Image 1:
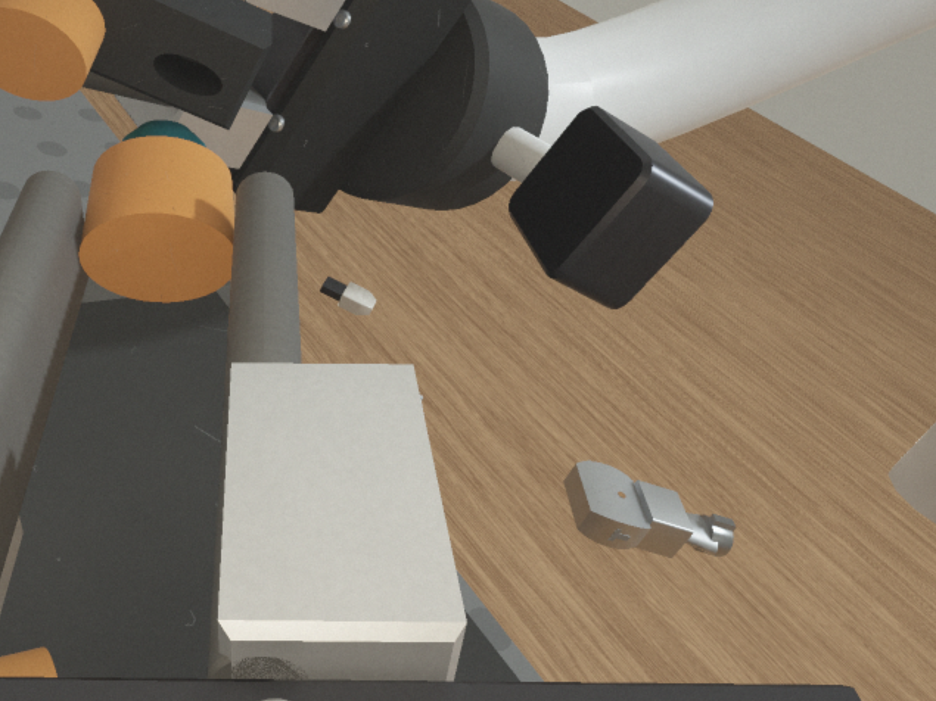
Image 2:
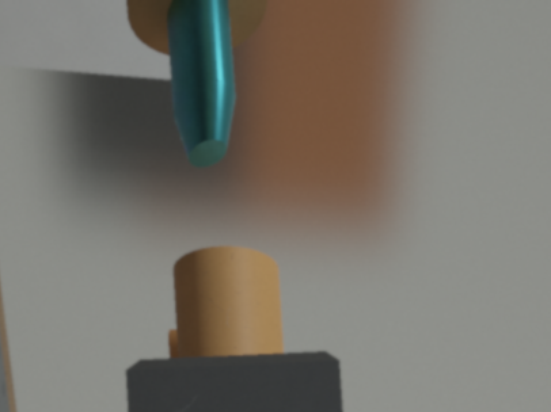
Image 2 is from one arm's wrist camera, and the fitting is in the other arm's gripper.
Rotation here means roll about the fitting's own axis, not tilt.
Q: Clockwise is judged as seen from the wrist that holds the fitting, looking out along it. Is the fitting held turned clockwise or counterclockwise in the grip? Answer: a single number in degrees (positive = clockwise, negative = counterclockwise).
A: 8
